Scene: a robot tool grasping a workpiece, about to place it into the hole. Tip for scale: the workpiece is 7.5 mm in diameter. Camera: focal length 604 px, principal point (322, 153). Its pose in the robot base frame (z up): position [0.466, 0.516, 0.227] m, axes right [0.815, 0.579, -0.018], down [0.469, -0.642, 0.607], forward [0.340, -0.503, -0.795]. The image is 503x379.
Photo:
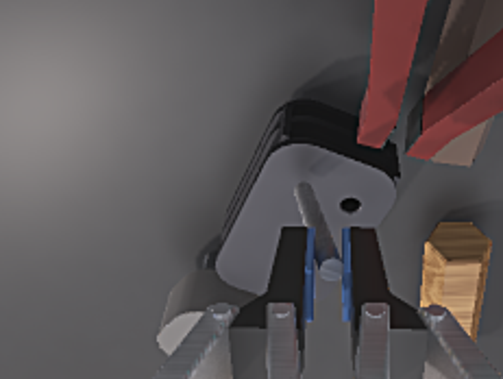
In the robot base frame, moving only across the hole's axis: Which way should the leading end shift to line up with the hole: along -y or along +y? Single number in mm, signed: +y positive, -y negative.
0
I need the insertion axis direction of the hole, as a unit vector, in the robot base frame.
[0.00, 0.00, -1.00]
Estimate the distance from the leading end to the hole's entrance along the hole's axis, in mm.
7
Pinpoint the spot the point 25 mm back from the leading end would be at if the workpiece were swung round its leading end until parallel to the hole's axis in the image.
(300, 234)
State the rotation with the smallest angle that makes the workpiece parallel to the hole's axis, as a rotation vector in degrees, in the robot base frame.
[23, 4, 0]
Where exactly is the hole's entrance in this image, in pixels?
(350, 205)
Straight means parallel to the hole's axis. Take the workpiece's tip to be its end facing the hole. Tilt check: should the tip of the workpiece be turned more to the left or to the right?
right
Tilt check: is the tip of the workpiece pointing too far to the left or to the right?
left
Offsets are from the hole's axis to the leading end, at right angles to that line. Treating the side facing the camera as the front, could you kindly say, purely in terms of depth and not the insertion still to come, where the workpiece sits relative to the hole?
In front of it
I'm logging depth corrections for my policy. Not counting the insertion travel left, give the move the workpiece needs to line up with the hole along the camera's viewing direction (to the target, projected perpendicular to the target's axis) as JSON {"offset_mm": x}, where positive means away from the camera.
{"offset_mm": 14}
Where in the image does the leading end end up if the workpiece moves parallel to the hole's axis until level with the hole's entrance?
(304, 179)
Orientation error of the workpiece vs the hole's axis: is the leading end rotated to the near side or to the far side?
far side
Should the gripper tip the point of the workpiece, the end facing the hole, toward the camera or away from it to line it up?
Toward the camera
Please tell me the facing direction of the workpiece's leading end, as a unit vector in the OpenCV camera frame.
[-0.15, -0.28, 0.95]
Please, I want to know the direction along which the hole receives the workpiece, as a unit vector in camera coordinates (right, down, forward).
[0.02, -0.61, 0.79]
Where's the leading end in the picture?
(303, 190)
